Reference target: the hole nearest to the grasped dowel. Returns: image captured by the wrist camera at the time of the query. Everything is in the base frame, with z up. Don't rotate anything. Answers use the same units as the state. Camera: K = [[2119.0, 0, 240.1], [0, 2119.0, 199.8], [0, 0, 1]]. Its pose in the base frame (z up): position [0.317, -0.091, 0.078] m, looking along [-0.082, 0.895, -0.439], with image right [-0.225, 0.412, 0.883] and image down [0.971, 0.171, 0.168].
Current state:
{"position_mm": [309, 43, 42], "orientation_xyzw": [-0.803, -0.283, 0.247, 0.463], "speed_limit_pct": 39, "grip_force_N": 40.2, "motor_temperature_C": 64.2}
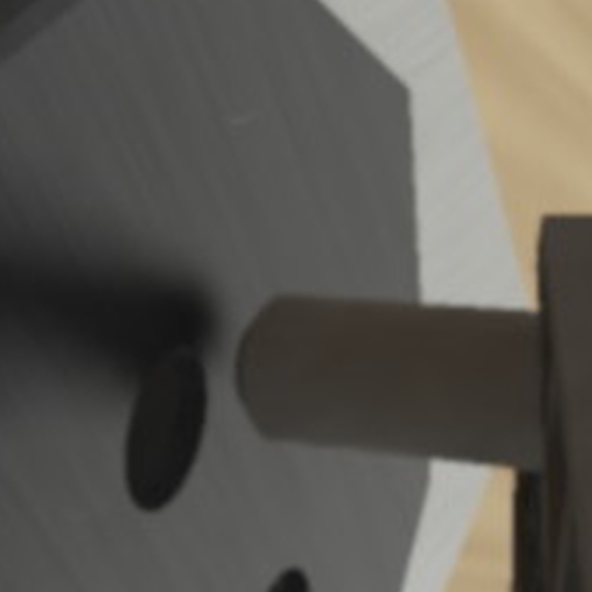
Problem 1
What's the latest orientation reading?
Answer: [-0.803, -0.283, 0.247, 0.463]

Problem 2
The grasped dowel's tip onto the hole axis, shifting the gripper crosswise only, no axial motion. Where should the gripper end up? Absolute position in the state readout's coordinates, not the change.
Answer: [315, 36, 42]

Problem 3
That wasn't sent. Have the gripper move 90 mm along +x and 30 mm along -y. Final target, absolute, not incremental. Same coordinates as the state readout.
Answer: [399, 13, 42]
